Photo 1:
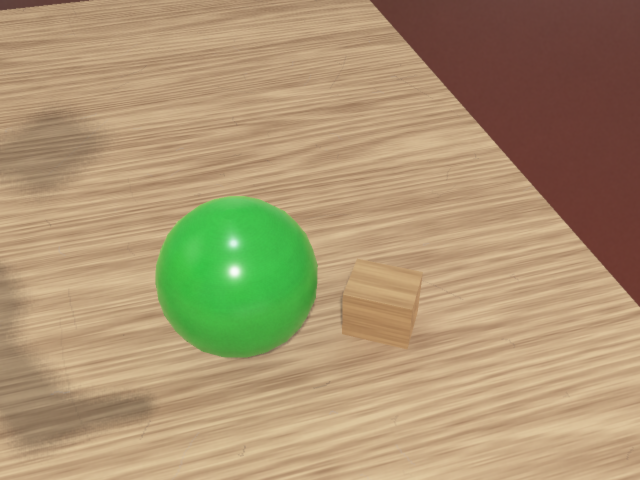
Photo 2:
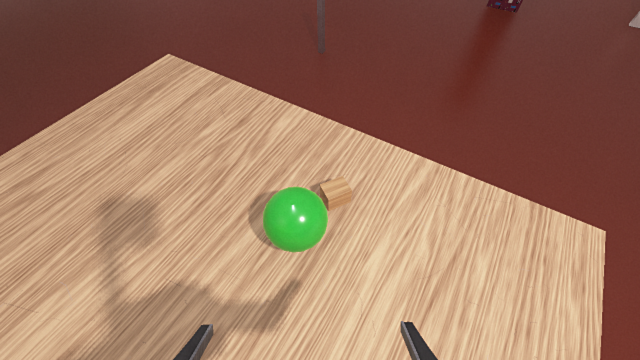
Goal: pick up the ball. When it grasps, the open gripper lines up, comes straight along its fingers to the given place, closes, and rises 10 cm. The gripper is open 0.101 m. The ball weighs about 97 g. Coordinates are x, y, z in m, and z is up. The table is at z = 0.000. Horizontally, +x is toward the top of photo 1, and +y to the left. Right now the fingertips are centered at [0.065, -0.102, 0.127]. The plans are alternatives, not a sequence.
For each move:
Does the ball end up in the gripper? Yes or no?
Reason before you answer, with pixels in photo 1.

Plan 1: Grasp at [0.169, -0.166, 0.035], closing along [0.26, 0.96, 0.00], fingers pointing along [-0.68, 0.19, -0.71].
Open fingertips: [134, 246] and [356, 288]
Their height above the table: 0.035 m
Way in: clear.
The fingers overlap it by 0.029 m from their tips.
Width at the pads: 0.066 m
Once gripped, the pads press on it about 10° from head-on.
Weight: about 97 g
Center of mass: [237, 276]
The pads can hold that.
Answer: Yes

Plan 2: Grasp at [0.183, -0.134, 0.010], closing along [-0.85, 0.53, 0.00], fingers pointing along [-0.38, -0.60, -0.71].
Open fingertips: [99, 357] and [245, 225]
Their height above the table: 0.010 m
Way in: clear.
Between the pads: nothing. They close 0.007 m to the side of it.
Answer: No

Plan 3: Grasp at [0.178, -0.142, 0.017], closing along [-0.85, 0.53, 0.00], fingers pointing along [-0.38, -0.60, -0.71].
Open fingertips: [111, 354] and [258, 219]
Their height above the table: 0.017 m
Way in: clear.
The fingers overlap it by 0.011 m from their tips.
They meet a corner or a slope.
That's too steep for friction to hold.
Answer: No

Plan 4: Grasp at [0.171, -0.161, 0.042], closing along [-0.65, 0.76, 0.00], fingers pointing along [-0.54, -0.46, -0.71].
Open fingertips: [118, 307] and [317, 200]
Their height above the table: 0.042 m
Way in: clear.
The fingers overlap it by 0.021 m from their tips.
Width at the pads: 0.062 m
Once gripped, the pads press on it about 15° from head-on.
Weight: about 97 g
Center of mass: [237, 276]
The pads can hold that.
Answer: Yes

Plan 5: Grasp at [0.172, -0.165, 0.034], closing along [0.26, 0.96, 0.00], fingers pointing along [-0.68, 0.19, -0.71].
Open fingertips: [134, 243] and [353, 284]
Their height above the table: 0.034 m
Way in: clear.
The fingers overlap it by 0.028 m from their tips.
Width at the pads: 0.065 m
Once gripped, the pads press on it about 15° from head-on.
Weight: about 97 g
Center of mass: [237, 276]
The pads can hold that.
Answer: Yes
